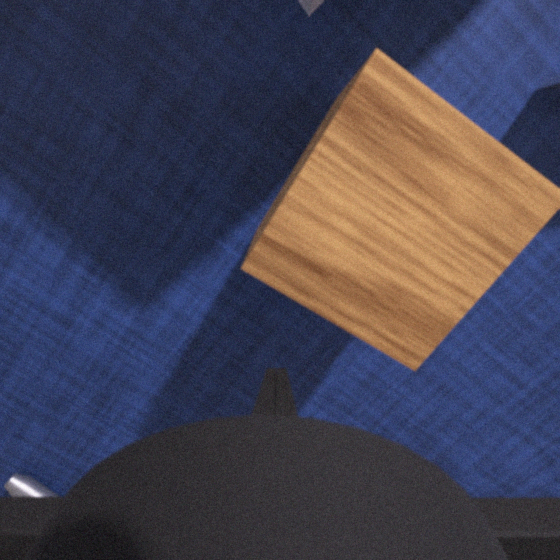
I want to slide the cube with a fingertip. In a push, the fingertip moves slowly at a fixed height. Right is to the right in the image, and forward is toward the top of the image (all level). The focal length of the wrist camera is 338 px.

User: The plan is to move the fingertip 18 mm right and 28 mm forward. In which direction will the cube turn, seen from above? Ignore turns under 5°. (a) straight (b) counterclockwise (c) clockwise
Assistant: a
